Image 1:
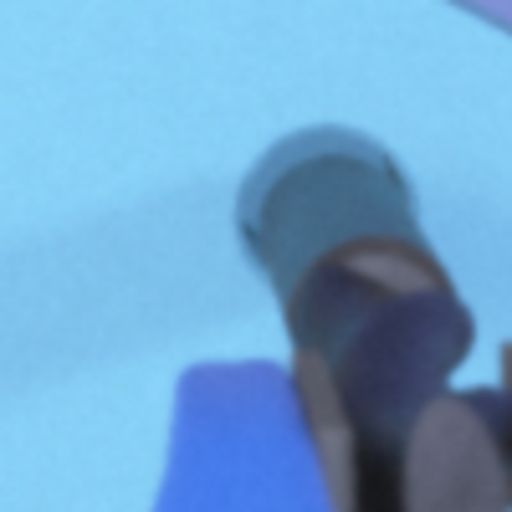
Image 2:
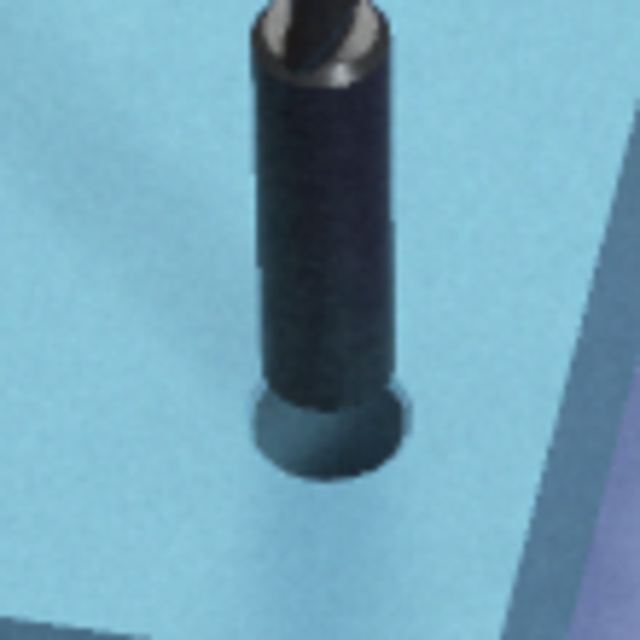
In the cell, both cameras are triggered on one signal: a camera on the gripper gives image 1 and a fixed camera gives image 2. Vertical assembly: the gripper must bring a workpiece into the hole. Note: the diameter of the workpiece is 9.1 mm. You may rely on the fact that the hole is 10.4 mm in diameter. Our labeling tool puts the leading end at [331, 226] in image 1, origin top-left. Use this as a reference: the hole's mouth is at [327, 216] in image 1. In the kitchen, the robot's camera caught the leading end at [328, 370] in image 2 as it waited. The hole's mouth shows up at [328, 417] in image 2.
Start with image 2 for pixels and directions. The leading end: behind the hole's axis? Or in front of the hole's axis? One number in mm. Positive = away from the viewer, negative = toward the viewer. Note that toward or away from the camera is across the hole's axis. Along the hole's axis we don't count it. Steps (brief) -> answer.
Leading end at [328, 370], hole at [328, 417]
Gap along the axis ≈ 4.6 mm
Pushed straight in, it lands at [329, 416]
Its miss has a component of 1.1 px away from the viewer
Scale that way ≈ 11.12 px/mm
Offset = 1.1 / 11.12 = 0.1 mm
Final answer: +0.1
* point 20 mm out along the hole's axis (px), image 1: [352, 271]
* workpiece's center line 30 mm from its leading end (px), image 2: [321, 55]
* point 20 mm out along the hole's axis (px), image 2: [323, 213]
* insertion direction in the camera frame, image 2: [0.03, 0.62, 0.79]
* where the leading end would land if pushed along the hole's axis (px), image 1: [326, 214]
